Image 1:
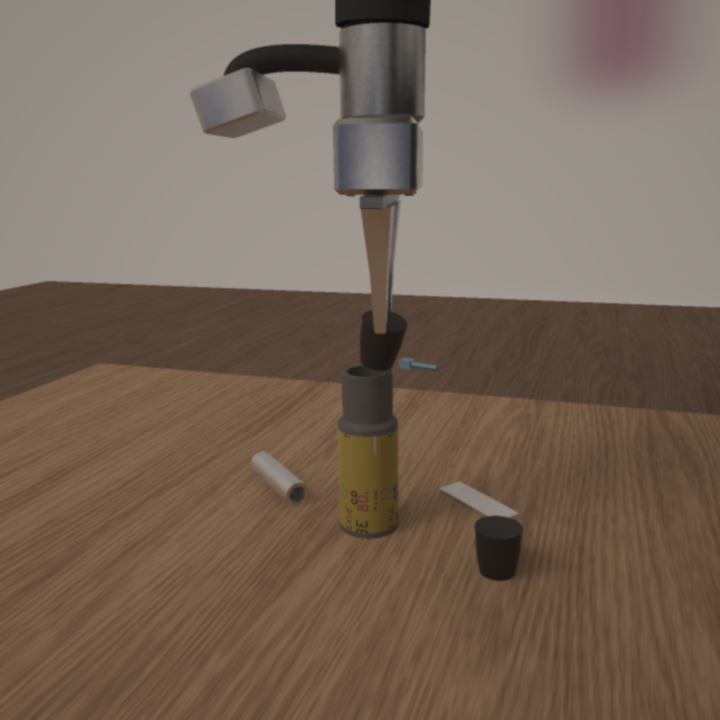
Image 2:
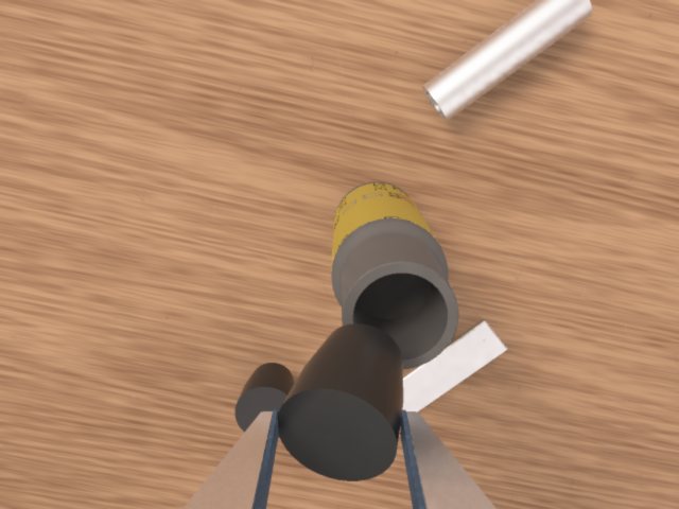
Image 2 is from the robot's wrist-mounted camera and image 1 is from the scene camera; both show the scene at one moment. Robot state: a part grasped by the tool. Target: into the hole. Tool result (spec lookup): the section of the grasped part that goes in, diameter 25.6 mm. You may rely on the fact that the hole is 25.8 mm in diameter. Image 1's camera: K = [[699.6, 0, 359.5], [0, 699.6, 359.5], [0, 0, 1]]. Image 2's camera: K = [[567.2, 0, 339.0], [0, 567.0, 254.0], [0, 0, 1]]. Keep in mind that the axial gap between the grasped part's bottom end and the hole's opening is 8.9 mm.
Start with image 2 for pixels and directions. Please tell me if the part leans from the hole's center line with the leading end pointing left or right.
right
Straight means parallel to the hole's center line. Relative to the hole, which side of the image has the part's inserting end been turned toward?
Right
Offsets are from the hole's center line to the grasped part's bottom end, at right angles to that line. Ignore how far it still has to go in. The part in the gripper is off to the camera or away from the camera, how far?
Away from the camera, 5.3 mm.
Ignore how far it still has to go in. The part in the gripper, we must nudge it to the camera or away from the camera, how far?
To the camera, 5.3 mm.
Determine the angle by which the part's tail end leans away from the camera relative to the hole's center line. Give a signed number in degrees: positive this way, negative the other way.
9.2
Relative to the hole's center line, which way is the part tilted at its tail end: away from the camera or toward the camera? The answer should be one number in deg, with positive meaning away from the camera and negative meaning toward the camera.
9.2
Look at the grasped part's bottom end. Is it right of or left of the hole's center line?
left
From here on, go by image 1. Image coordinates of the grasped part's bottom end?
(376, 361)
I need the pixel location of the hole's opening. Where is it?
(367, 371)
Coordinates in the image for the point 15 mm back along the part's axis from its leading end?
(380, 340)
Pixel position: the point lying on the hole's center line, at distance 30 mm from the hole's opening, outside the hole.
(366, 323)
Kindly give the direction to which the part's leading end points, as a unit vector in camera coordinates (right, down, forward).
[-0.15, 0.85, 0.50]
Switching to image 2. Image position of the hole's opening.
(400, 317)
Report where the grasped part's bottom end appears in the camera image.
(362, 356)
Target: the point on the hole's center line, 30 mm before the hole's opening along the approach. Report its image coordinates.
(414, 372)
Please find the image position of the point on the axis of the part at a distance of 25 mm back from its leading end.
(339, 426)
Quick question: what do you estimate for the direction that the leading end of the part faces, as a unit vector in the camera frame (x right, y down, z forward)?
[0.25, -0.47, 0.85]
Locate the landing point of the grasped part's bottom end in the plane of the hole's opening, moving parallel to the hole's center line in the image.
(361, 341)
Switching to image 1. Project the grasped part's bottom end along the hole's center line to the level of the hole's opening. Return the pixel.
(376, 375)
